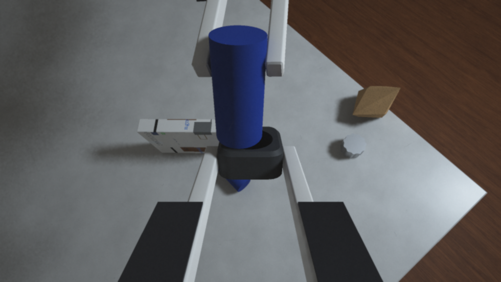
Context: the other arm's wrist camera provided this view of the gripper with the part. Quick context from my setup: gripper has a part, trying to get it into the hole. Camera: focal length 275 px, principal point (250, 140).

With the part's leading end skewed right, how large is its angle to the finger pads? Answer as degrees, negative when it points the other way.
-6
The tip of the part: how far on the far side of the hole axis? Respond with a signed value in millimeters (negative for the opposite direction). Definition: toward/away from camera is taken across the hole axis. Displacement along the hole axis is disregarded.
-1.1
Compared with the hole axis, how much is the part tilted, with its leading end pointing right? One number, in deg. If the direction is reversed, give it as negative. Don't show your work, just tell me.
-1
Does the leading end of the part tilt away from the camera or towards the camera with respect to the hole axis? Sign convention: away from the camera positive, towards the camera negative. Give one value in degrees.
+13
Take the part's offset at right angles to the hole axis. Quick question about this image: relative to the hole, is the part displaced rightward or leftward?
It's displaced leftward.
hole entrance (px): (249, 138)
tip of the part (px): (239, 133)
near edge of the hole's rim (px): (250, 149)
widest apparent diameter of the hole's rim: 46 px
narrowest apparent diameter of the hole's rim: 21 px
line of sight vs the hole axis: 64°
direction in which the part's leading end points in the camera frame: [-0.02, 0.77, 0.64]
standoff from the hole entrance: 3.6 mm
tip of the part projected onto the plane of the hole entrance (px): (239, 139)
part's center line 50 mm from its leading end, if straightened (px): (237, 38)
